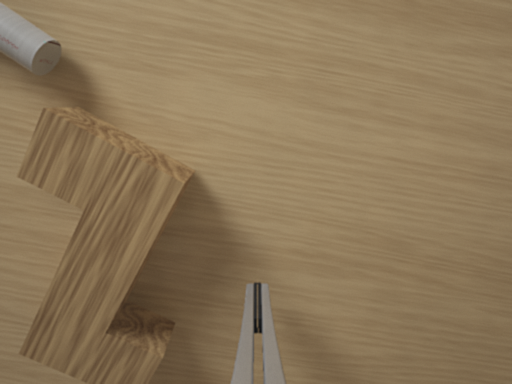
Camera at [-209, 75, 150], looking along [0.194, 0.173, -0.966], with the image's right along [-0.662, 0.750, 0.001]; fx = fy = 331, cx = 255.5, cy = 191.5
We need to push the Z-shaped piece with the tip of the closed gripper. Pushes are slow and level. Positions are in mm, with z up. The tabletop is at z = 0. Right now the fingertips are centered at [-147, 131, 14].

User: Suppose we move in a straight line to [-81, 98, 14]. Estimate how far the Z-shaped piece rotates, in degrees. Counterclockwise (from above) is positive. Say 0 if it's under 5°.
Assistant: -18
